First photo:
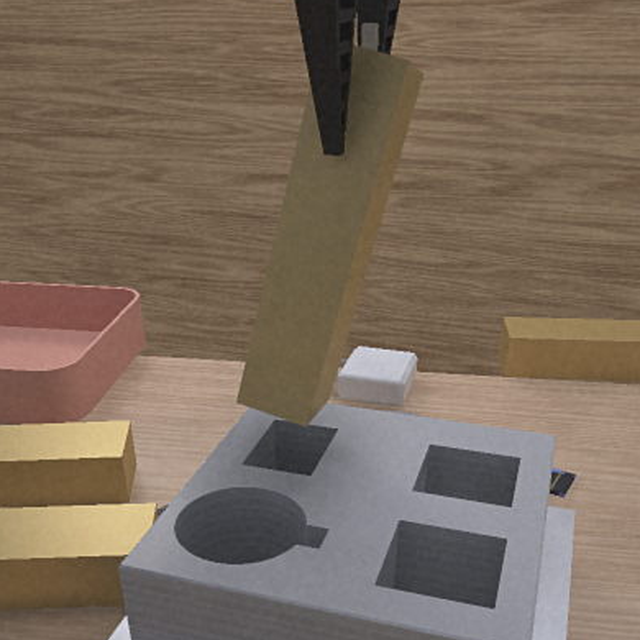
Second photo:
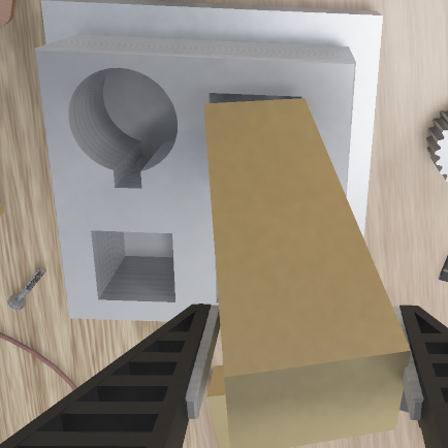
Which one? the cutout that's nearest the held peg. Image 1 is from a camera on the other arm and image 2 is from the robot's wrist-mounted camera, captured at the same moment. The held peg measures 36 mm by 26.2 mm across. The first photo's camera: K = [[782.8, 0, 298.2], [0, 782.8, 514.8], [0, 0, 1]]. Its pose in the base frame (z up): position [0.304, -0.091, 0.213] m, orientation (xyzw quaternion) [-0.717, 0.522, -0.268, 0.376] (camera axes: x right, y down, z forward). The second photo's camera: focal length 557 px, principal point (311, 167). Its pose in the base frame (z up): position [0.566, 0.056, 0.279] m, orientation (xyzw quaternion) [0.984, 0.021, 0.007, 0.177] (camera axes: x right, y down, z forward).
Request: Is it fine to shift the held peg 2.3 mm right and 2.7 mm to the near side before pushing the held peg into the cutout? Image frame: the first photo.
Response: Not yet. Swing the held peg's back end 15 deg left and 7 deg to the near side, pivoting on its tip. Then make that move, and push it straight in.
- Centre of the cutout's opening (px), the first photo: (291, 446)
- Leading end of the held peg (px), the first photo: (285, 401)
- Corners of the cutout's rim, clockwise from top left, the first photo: (274, 419), (338, 428), (310, 476), (241, 464)
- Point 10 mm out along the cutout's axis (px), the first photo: (291, 422)
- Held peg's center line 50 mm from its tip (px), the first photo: (320, 265)
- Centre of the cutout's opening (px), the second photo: (255, 127)
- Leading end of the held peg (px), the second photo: (255, 133)
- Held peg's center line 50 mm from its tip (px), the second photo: (274, 215)
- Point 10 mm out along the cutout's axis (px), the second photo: (252, 134)
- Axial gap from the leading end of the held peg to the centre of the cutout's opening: 17.5 mm
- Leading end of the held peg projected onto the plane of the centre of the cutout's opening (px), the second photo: (259, 120)
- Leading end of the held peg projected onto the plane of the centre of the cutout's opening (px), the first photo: (285, 442)

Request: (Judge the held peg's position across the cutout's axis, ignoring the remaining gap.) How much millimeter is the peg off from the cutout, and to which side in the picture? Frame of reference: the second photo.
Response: 0.9 mm to the right

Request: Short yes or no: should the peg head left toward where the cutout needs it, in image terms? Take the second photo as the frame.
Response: Yes
